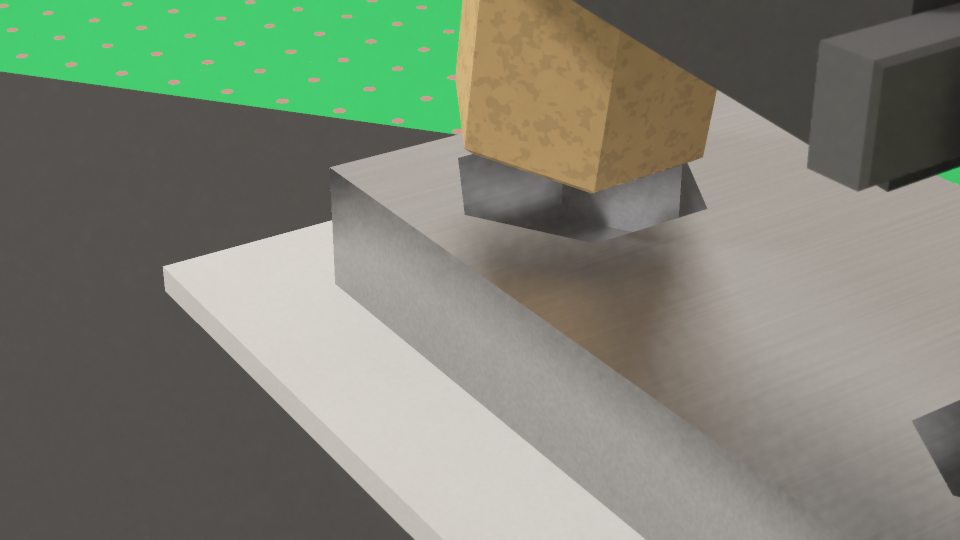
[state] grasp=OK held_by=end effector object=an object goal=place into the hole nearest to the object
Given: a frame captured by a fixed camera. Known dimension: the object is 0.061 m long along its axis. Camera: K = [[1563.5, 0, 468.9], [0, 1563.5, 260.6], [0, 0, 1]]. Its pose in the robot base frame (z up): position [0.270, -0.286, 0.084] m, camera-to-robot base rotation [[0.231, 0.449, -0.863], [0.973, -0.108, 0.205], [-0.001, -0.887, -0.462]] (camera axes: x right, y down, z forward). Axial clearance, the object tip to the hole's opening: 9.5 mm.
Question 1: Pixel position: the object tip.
[574, 123]
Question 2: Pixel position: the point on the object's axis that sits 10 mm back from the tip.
[583, 62]
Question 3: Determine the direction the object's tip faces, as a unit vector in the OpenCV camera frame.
[-0.09, 0.81, 0.59]
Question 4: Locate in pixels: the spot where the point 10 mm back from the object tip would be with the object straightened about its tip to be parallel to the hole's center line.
[576, 57]
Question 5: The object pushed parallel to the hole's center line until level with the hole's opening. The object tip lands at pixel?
[572, 184]
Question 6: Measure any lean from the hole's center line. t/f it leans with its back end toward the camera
true
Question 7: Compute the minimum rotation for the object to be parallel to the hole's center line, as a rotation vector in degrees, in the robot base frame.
[3, -9, 0]
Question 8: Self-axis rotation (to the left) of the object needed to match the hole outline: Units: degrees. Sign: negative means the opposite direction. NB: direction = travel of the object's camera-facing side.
1
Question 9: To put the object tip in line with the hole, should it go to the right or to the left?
right
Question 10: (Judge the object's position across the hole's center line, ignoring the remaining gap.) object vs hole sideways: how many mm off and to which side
0.8 mm, left
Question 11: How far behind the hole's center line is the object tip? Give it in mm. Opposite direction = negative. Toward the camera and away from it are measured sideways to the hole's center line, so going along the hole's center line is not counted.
-0.6
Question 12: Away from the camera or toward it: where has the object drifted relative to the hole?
Toward it
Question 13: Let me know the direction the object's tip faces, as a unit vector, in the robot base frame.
[-0.16, -0.05, -0.99]
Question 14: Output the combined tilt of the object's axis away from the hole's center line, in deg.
10
